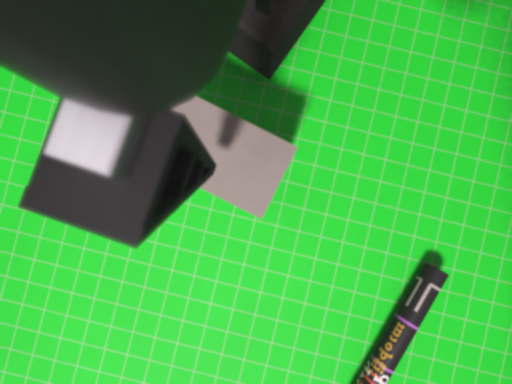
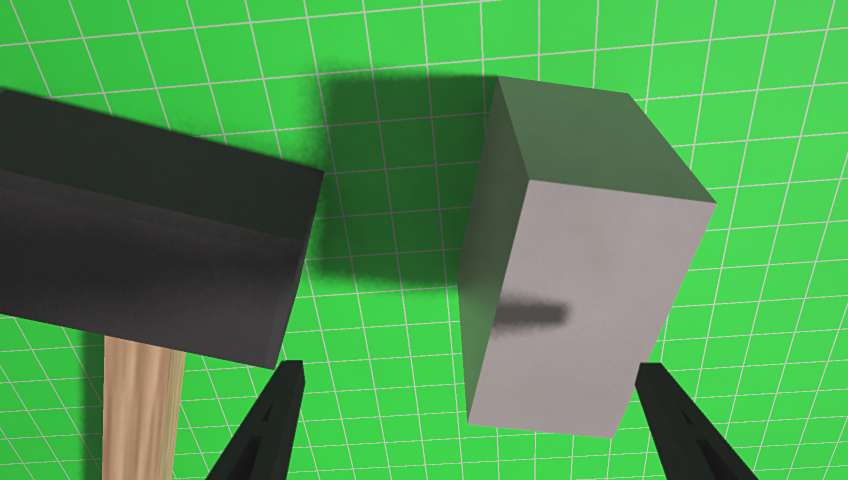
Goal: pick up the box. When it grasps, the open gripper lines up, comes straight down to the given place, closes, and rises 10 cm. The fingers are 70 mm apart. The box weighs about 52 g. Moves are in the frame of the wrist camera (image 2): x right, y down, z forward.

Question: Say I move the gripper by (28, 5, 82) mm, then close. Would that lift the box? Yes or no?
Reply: No

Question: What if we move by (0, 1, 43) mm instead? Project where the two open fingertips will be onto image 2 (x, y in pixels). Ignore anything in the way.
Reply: (333, 343) and (584, 345)
